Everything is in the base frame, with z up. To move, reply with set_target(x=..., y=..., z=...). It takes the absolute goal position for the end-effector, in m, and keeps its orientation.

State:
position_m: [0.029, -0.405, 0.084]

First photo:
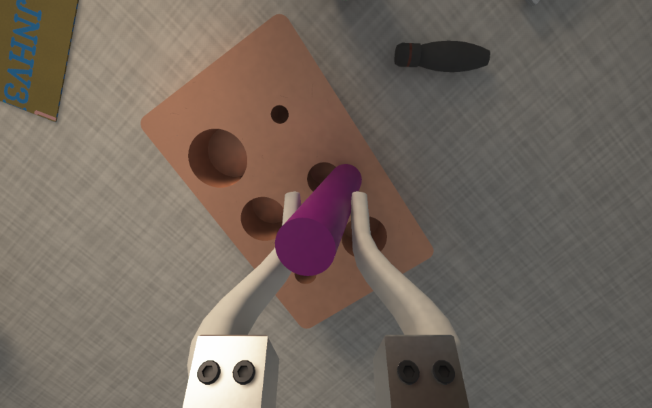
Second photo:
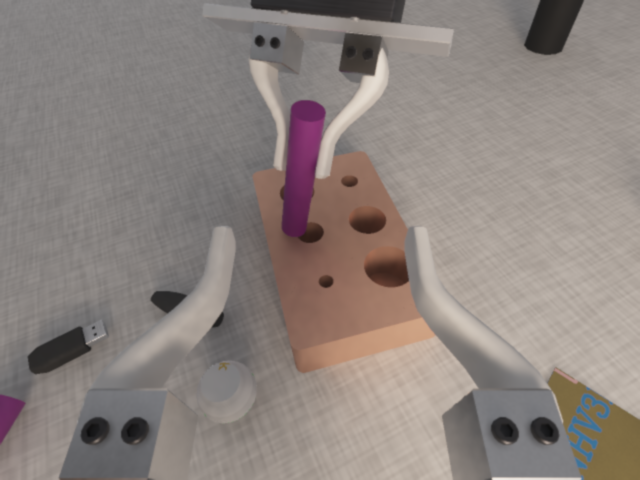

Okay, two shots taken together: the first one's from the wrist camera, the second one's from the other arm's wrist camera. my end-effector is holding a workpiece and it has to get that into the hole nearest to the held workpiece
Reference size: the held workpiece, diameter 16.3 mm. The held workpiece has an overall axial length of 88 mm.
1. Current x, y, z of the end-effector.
[0.029, -0.405, 0.084]
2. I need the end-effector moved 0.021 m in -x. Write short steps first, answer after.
Now at [0.029, -0.405, 0.084]
Move by [-0.021, 0.000, 0.000]
x: 0.029 - 0.021 = 0.008
y: -0.405 + 0.000 = -0.405
z: 0.084 + 0.000 = 0.084
=> set_target(x=0.008, y=-0.405, z=0.084)
